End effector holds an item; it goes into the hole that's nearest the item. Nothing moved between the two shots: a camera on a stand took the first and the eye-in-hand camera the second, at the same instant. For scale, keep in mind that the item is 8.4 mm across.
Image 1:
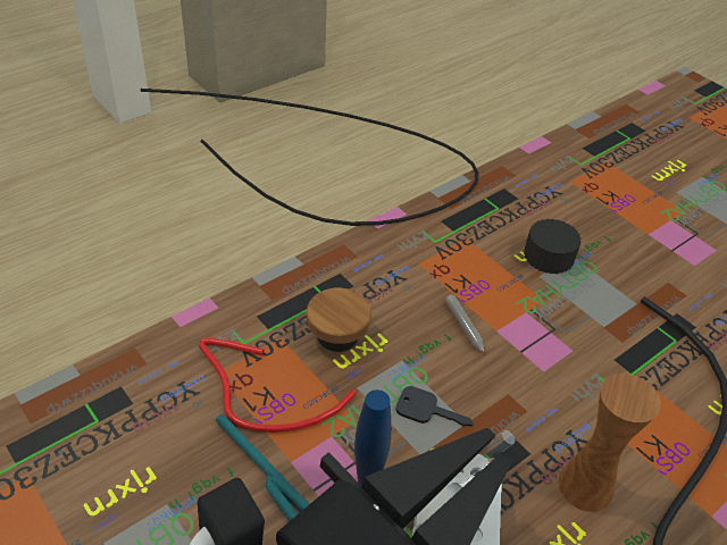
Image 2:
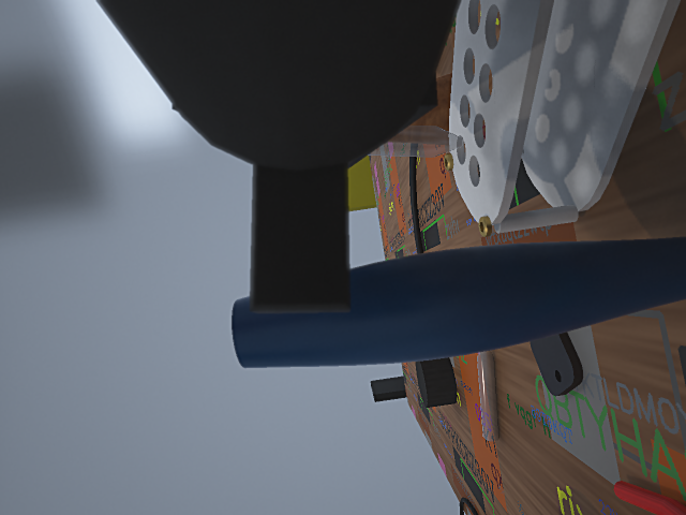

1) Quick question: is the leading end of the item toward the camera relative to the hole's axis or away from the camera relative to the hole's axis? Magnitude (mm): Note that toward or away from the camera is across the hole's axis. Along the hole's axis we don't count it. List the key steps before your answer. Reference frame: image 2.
Image 2: leading end at [462, 142], hole at [479, 130]
Image 1: leading end at [452, 482], hole at [455, 489]
Let g be the gap along the axis, d the offset away from image 2's camera, and s the offset downward in image 2
s ≈ 2.4 mm
In image 2 it looks 4.5 mm out along the axis: 0.94 g + 0.34 d = 4.5
In image 1 it looks -2.5 mm across the axis (right is positive): 0.78 d - 0.63 s = -2.5
Solving: g = 5.2 mm, d = -1.3 mm
Answer: 1.3 mm toward
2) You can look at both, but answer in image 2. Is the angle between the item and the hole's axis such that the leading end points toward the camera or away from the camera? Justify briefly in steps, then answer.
If it were straight, the item would be seen about 72° from end-on
It's seen about 96° from end-on
Its back end leans 96 - 72 = 24° away from the camera, so its leading end points toward the camera
Answer: Toward
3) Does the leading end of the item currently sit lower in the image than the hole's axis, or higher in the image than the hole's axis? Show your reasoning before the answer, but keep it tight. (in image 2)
Leading end at [462, 142], hole at [479, 130]
Gap along the axis ≈ 5.2 mm
Pushed straight in, it lands at [481, 139]
Its miss has a component of 9.1 px down in the image
Scale that way ≈ 3.77 px/mm
Offset = 9.1 / 3.77 = 2.4 mm
Answer: Lower
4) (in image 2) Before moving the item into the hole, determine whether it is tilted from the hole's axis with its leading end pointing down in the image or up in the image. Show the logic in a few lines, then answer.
Leading end at [462, 142]
20 mm back along its center line: [391, 141]
If it were straight, that would be at [390, 153]
The difference has a component of 12.1 px up in the image
At about 3.66 px/mm, that's 12.1 / 3.66 = 3.3 mm
Its back end leans asin(3.3 / 20) = 9° that way, so its leading end points down in the image
Answer: Down
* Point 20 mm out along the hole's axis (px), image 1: [459, 471]
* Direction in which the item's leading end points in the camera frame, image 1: [-0.48, 0.61, 0.63]
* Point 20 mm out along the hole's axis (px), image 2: [407, 141]
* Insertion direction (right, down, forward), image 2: [0.99, -0.15, -0.01]
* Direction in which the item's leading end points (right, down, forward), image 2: [0.93, 0.12, -0.35]
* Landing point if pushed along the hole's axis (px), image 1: [451, 486]
